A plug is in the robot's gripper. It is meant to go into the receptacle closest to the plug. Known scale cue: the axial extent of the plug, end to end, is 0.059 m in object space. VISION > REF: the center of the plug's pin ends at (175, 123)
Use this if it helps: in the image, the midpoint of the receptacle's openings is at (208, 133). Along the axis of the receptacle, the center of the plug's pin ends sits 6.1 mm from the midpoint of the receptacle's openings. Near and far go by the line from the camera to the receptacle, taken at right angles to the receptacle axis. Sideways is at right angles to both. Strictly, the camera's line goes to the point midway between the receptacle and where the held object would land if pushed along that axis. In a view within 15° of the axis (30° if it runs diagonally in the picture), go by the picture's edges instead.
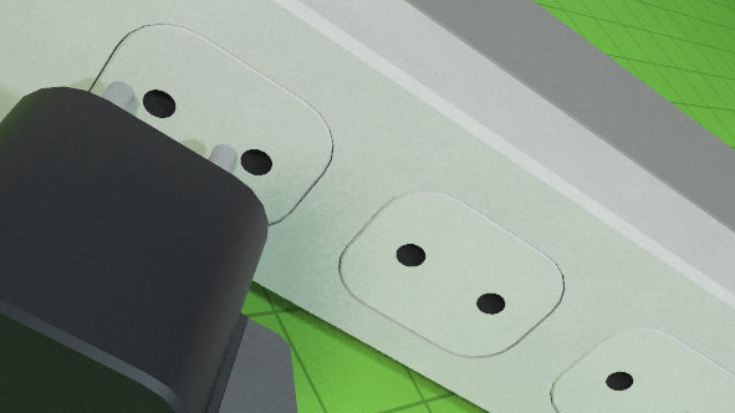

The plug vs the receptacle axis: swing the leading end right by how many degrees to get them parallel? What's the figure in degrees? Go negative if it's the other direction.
0
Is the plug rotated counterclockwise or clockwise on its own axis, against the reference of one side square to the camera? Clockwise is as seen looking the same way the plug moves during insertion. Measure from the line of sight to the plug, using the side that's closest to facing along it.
Clockwise
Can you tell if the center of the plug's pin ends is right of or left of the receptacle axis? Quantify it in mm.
Left, 5.6 mm
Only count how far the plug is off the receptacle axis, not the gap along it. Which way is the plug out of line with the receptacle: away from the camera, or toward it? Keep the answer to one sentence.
It is out of line toward the camera.
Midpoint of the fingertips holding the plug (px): (101, 250)
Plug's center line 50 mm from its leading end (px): (50, 340)
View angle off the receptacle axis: 37°
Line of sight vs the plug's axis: 37°
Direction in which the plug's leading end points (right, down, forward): [0.05, -0.57, 0.82]
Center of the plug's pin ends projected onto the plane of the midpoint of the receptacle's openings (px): (185, 104)
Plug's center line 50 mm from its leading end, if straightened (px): (53, 340)
